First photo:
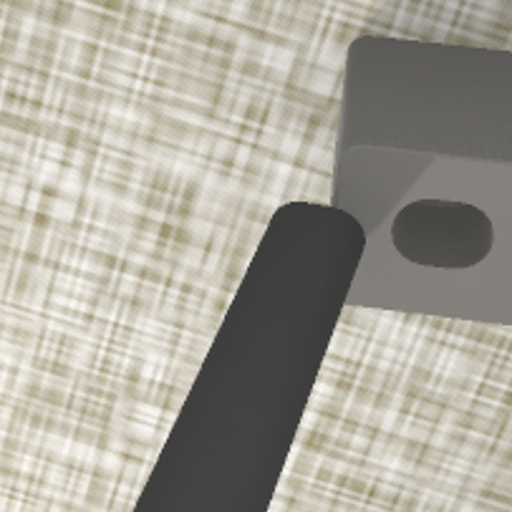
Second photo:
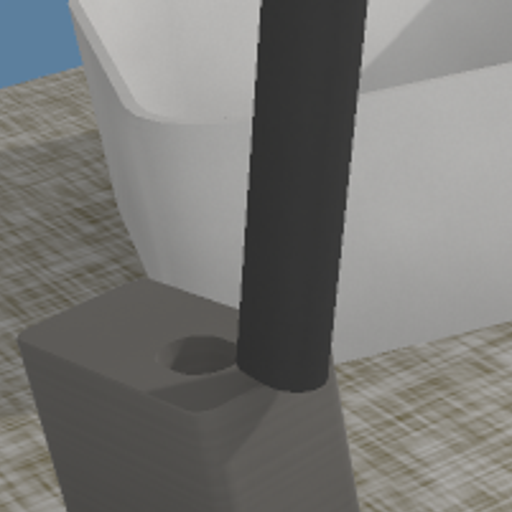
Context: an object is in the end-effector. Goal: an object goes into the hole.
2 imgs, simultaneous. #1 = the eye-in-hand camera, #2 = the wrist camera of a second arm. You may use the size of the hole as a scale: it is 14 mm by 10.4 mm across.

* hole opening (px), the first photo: [442, 234]
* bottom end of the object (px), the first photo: [317, 233]
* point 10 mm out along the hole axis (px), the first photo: [445, 271]
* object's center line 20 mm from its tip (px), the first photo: [278, 326]
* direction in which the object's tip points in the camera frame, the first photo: [0.32, -0.51, 0.80]
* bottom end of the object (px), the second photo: [281, 369]
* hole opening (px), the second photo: [199, 354]
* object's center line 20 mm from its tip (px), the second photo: [293, 230]
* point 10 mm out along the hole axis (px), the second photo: [184, 289]
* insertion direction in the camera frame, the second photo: [0.11, 0.82, 0.56]
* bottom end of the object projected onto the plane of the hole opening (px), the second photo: [284, 380]
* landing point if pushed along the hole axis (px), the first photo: [318, 227]
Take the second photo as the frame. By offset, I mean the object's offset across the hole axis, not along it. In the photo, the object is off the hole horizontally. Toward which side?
The right side
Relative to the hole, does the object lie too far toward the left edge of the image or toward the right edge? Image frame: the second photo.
It lies too far toward the right edge.
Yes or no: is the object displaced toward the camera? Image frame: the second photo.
Yes
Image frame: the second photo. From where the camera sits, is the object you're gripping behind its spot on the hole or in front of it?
In front
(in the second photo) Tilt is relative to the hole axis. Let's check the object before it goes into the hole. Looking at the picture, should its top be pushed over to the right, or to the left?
Left
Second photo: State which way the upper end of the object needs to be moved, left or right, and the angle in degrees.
Left, 14 degrees
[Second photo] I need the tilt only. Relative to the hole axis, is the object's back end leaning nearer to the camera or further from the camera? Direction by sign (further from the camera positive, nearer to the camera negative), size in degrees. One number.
-4
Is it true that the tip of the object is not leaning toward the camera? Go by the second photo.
Yes
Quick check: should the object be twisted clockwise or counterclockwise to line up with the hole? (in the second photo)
clockwise
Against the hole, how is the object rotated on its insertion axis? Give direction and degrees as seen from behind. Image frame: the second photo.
Anticlockwise 3°
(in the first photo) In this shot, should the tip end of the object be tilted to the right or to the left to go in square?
It should be tilted to the left.
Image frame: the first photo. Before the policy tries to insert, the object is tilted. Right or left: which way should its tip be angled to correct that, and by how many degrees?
Left, 12 degrees
